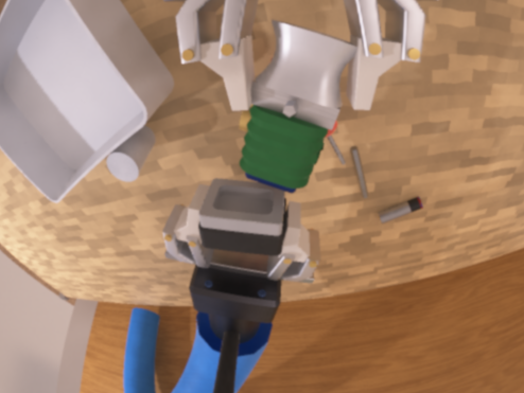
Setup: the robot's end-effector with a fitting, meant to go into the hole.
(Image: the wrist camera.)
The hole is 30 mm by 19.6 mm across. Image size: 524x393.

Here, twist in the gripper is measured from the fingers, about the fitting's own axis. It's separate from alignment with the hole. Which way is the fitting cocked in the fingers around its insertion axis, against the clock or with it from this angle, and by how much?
With the clock, 10°

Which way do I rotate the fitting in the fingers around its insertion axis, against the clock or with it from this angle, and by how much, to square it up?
Against the clock, 10°

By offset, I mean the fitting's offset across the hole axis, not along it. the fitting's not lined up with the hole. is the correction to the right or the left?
to the left

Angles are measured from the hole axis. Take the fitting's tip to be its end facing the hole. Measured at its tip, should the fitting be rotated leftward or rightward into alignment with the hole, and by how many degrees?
Rightward, 9°

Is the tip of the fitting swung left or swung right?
It's swung left.

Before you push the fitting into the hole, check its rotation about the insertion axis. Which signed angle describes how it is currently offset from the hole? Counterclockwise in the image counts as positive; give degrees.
-10°

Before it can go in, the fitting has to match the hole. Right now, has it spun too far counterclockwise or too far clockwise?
clockwise

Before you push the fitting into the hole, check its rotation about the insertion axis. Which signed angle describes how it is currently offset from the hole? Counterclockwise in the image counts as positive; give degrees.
-10°

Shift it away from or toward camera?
Toward

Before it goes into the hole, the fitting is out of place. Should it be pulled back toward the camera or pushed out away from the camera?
Pulled back
